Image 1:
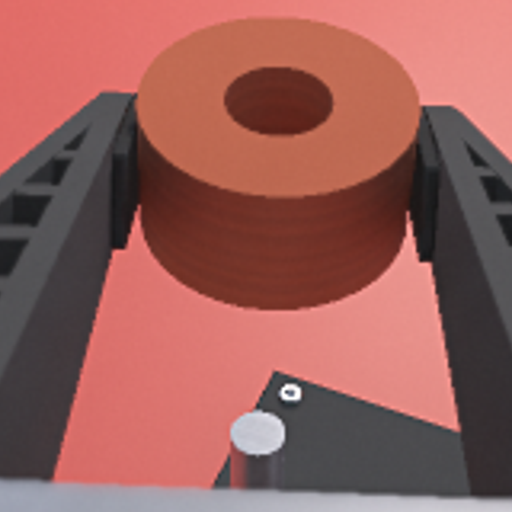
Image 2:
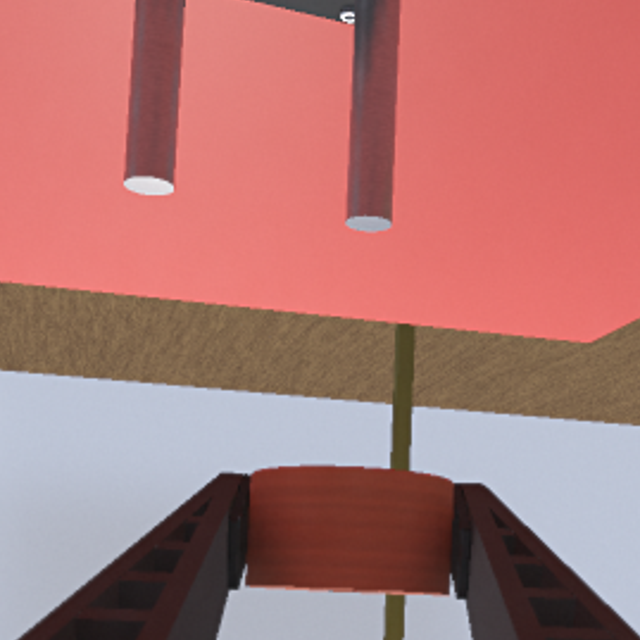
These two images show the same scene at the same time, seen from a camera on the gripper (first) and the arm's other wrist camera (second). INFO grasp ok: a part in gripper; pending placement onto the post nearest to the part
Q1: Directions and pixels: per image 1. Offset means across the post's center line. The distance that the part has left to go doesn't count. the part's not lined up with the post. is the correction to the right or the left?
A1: to the left
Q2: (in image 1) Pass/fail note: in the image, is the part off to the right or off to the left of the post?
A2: Off to the right
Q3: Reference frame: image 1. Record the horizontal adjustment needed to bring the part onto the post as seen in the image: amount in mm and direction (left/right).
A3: 0.8 mm left
